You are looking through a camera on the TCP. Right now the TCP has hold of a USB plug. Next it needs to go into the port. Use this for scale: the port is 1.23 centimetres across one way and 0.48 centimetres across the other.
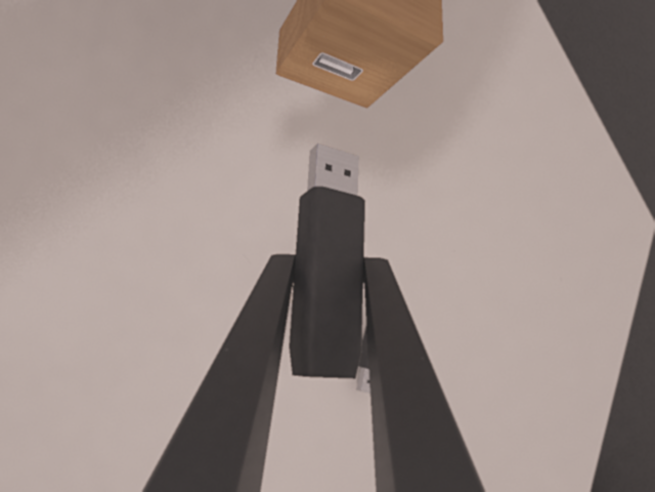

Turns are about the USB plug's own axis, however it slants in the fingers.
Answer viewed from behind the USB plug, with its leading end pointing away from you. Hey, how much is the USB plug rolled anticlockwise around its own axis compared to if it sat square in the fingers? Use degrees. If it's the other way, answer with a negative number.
-29
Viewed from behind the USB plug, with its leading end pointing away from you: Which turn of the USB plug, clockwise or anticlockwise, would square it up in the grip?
anticlockwise
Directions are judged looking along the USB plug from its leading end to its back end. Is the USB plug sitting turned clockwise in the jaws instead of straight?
no
